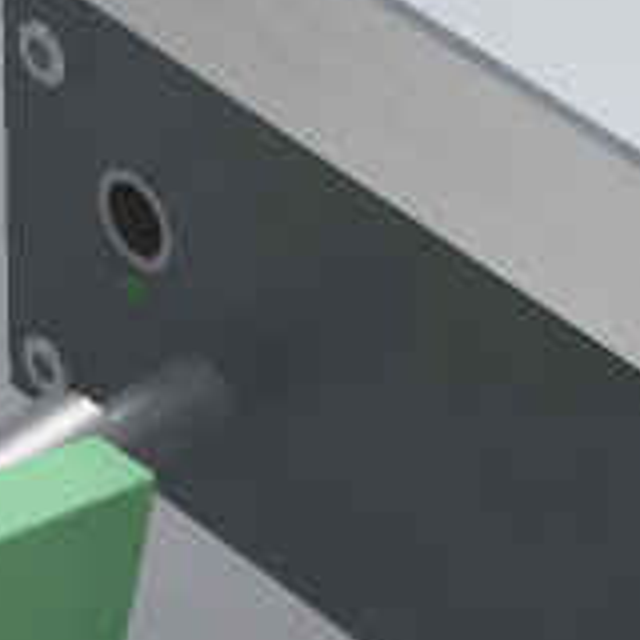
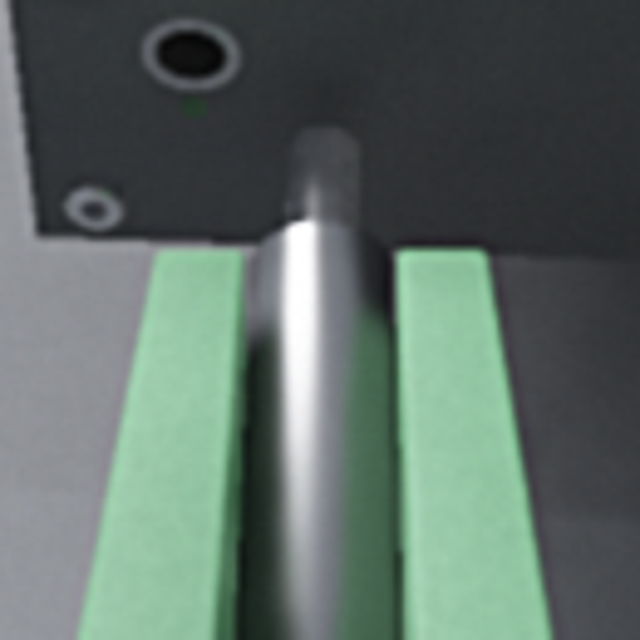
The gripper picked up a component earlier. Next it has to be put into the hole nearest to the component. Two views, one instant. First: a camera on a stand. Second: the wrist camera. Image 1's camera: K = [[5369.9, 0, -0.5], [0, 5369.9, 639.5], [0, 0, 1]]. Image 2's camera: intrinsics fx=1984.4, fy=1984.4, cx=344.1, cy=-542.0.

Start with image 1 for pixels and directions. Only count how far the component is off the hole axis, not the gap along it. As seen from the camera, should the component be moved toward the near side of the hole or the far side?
far
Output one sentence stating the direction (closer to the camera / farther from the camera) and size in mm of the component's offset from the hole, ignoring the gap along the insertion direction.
The component is 2 mm closer to the camera.
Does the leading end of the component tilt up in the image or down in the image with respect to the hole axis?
up
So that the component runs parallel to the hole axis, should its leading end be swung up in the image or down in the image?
down
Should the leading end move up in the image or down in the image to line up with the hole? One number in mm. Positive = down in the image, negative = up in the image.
-12
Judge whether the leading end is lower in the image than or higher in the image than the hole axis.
lower
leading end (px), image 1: (212, 382)
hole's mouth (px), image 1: (135, 219)
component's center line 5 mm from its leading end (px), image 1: (157, 417)
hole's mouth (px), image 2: (191, 54)
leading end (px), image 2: (323, 140)
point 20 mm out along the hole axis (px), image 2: (158, 281)
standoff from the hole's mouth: 2 mm
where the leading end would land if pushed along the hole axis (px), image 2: (325, 118)
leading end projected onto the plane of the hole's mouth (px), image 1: (235, 369)
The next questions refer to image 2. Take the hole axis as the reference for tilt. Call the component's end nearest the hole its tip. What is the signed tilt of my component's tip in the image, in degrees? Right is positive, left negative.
-3°
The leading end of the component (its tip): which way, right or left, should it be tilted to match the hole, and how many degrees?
Right, 3°
